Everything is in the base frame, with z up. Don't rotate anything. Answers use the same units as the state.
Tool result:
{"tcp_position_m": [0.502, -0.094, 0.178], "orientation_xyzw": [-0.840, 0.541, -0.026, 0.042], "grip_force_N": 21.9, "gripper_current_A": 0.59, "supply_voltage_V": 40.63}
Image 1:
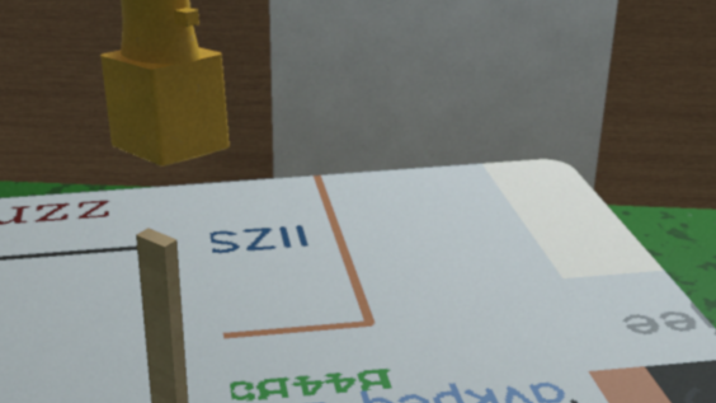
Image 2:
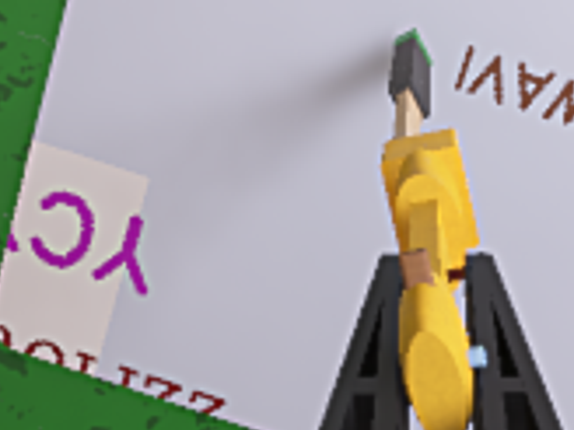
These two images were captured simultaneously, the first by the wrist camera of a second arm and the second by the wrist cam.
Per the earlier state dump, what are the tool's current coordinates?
[0.502, -0.094, 0.178]
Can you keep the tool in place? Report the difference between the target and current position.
[0.000, 0.000, 0.000]
